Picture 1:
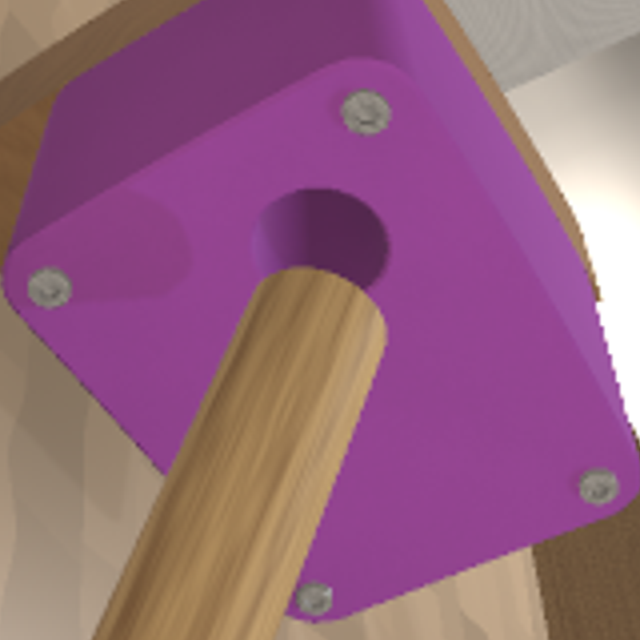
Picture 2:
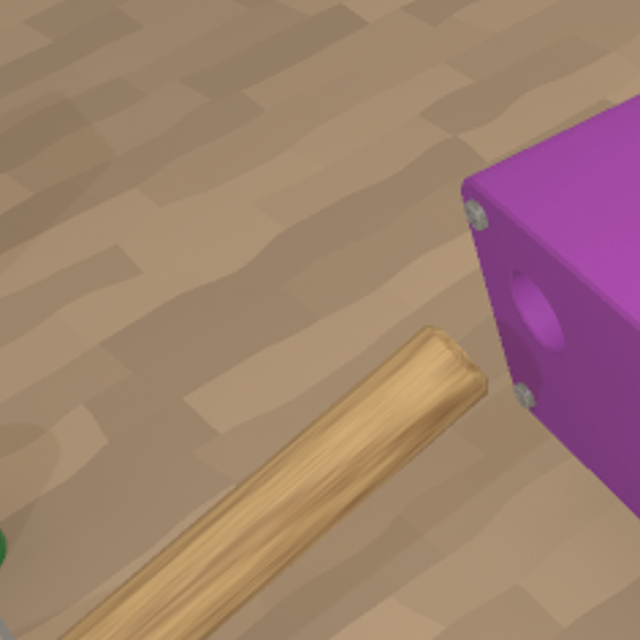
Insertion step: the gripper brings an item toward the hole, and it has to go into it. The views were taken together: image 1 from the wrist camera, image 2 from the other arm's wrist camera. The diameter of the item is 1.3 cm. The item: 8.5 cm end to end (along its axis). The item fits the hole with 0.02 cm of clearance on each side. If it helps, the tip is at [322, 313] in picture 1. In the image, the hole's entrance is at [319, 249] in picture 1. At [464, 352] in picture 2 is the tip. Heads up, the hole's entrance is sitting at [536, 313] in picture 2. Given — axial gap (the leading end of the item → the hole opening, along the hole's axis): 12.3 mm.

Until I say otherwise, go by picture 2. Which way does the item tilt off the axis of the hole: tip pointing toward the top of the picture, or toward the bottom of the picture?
up
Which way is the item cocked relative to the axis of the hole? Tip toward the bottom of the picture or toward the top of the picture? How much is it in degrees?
12 deg up
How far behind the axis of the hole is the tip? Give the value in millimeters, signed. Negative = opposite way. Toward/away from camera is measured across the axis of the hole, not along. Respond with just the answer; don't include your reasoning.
0.0
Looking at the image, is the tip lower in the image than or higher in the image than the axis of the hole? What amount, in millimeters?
0.0 mm
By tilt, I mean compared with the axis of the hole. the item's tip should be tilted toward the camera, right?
no
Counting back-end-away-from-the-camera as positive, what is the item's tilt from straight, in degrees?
13 degrees
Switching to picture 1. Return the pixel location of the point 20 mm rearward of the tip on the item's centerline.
[260, 459]
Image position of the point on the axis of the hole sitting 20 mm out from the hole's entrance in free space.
[323, 357]
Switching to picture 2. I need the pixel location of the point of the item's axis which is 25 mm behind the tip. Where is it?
[328, 470]
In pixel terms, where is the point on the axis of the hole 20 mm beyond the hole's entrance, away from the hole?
[417, 378]
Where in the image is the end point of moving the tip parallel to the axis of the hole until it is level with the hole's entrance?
[536, 313]
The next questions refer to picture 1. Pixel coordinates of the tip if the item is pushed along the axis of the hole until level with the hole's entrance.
[320, 249]
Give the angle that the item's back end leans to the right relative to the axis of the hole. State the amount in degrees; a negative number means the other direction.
-16
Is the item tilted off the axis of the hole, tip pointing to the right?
yes
